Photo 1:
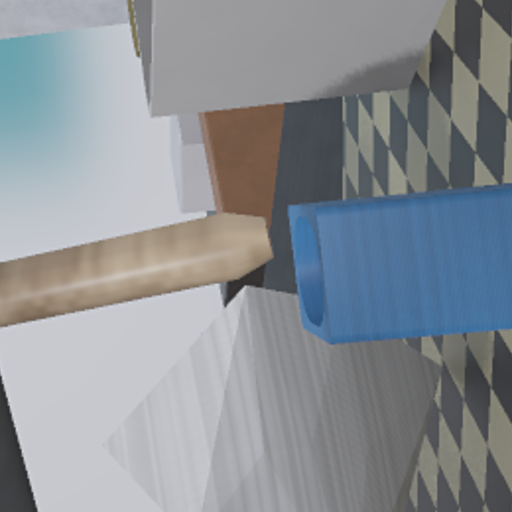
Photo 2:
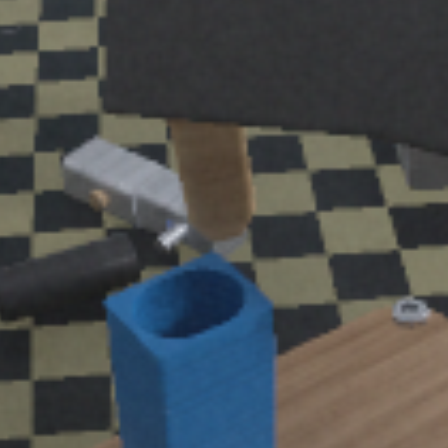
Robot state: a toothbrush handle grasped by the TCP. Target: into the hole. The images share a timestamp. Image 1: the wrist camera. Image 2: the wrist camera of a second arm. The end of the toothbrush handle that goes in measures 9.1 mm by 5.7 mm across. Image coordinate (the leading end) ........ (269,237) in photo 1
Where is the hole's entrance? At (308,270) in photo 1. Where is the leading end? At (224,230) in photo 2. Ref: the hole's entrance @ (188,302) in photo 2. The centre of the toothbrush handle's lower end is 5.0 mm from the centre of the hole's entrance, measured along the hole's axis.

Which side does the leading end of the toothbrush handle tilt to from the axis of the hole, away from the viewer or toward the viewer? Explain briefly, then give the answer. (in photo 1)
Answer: If it were straight, the toothbrush handle would be seen about 82° from end-on
It's seen about 93° from end-on
Its tail end leans 93 - 82 = 11° away from the viewer, so its leading end points toward the viewer
Final answer: Toward
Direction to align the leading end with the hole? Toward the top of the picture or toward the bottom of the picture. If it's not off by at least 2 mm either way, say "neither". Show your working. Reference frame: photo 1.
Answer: Leading end at (269,237), hole at (308,270)
Gap along the axis ≈ 5.0 mm
Pushed straight in, it lands at (318,232)
Its miss has a component of 37.3 px toward the top of the picture
Scale that way ≈ 9.26 px/mm
Offset = 37.3 / 9.26 = 4.0 mm
Final answer: Down
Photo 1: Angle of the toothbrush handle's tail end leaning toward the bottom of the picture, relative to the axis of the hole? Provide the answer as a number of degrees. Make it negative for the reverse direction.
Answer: 7
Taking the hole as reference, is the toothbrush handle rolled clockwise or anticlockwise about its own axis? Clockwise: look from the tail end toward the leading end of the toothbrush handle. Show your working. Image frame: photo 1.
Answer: Across its leading end, its midline runs from (265,223) to (273,251)
Matched to the hole, that would run from (265,221) to (273,253)
So it's rolled about 23° clockwise
Final answer: Clockwise
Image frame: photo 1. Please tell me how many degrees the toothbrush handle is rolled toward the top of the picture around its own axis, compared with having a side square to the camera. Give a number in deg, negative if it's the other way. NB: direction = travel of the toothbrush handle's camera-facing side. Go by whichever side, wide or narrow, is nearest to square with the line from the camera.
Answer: -26
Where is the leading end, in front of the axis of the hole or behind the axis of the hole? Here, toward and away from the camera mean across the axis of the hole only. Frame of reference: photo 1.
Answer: In front
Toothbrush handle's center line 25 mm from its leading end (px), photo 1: (43,285)
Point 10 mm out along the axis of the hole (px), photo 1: (217,279)
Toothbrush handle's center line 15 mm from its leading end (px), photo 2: (212,155)
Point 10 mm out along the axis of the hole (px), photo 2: (185,243)
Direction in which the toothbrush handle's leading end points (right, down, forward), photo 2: [0.03, 0.58, 0.81]
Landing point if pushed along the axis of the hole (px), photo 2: (225,259)
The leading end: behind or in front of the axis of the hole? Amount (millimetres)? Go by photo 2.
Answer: Behind, 8.7 mm
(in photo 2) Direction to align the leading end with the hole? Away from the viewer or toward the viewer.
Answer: Toward
